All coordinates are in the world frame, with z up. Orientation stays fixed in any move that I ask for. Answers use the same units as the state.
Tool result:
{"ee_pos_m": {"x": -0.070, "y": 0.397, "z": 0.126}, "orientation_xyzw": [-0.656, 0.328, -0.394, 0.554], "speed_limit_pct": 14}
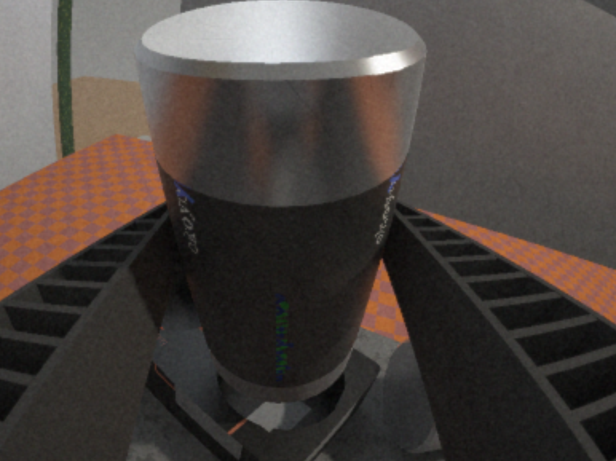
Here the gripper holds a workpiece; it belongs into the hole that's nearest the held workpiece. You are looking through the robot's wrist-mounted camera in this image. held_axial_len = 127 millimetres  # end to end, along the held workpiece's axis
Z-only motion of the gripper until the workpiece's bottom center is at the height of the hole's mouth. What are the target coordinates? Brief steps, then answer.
Now at {"x": -0.070, "y": 0.397, "z": 0.126}
Move by {"x": 0.000, "y": 0.000, "z": -0.026}
x: -0.070 + 0.000 = -0.070
y: 0.397 + 0.000 = 0.397
z: 0.126 - 0.026 = 0.100
So: {"x": -0.070, "y": 0.397, "z": 0.100}

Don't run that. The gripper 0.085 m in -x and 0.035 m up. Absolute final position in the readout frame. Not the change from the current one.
{"x": -0.155, "y": 0.397, "z": 0.161}
